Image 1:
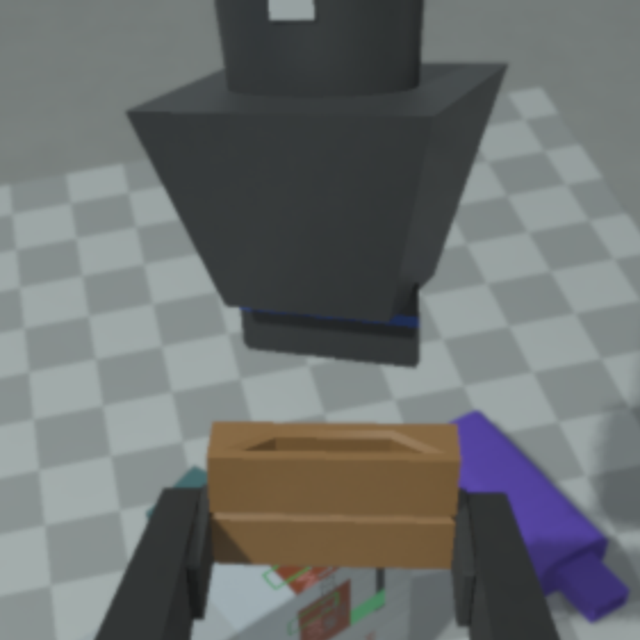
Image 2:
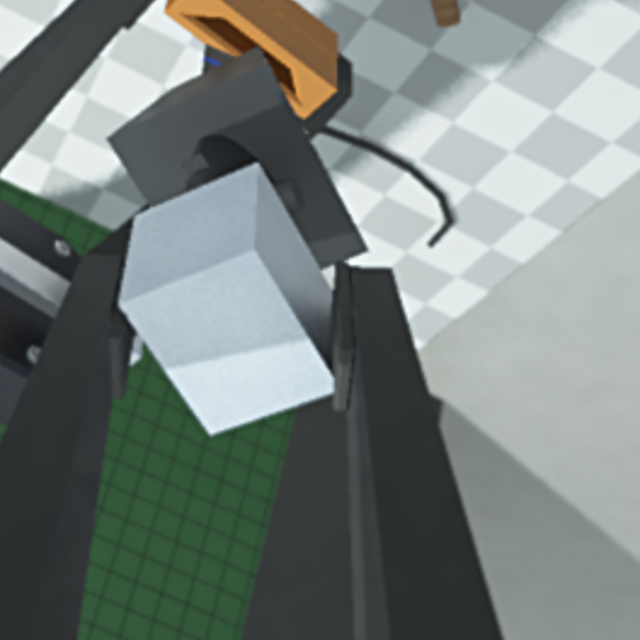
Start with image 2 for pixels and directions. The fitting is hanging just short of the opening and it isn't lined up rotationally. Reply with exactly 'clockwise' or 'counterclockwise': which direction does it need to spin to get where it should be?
counterclockwise
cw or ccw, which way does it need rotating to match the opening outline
ccw
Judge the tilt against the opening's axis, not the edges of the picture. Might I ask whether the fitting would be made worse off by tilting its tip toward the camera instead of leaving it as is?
No
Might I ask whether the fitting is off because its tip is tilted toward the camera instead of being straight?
No
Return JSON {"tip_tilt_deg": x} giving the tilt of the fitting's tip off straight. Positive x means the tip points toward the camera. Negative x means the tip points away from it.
{"tip_tilt_deg": -8}
